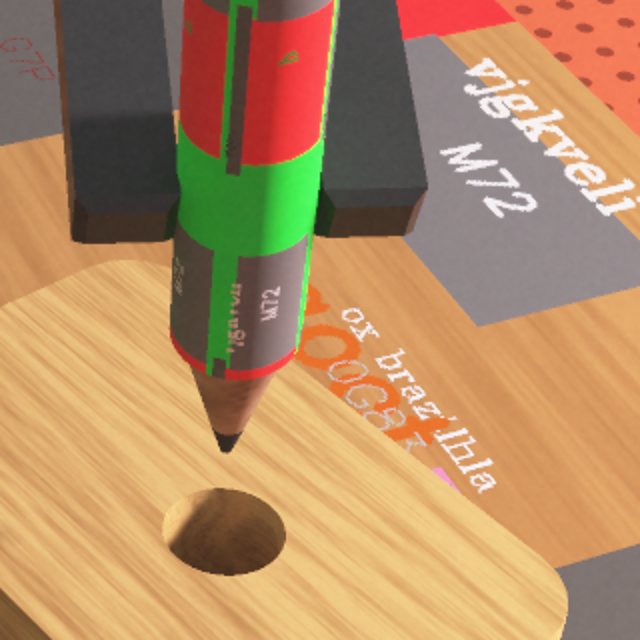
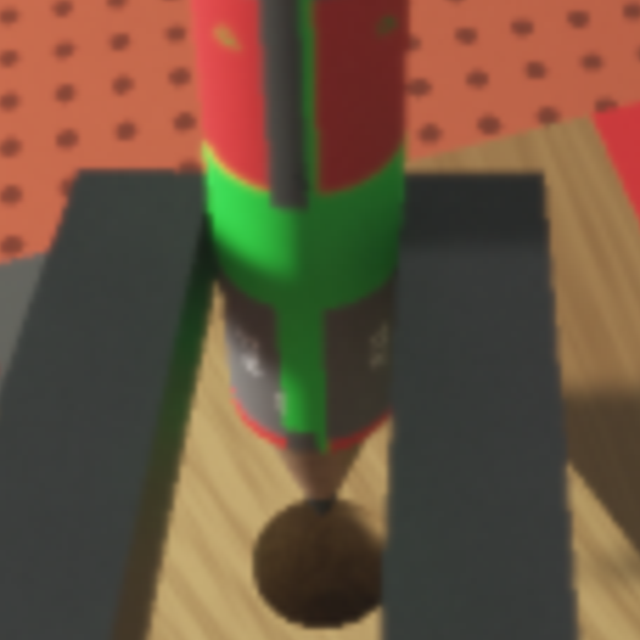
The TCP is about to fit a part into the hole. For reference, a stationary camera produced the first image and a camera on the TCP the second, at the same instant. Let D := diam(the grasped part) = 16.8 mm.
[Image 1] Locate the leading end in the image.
[226, 448]

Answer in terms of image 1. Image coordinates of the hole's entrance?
[224, 531]

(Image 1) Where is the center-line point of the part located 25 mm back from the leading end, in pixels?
[235, 323]

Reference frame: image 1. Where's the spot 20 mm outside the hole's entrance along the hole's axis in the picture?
[235, 426]

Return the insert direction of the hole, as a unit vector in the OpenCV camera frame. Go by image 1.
[-0.03, 0.74, 0.67]

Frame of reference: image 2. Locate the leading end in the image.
[321, 508]

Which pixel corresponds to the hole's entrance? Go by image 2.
[324, 562]

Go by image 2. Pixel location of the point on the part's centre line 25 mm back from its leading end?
[315, 375]

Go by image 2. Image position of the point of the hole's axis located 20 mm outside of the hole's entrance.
[310, 493]

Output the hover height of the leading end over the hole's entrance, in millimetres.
15.9 mm

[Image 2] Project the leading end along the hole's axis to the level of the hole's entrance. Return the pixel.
[331, 562]

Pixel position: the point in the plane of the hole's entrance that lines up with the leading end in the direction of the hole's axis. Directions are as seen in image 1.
[217, 531]

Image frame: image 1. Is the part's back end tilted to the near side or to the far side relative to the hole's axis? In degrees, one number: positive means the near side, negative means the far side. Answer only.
8

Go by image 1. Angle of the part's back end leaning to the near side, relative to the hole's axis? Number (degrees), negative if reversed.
8

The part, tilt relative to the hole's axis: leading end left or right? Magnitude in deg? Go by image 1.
Right, 1°
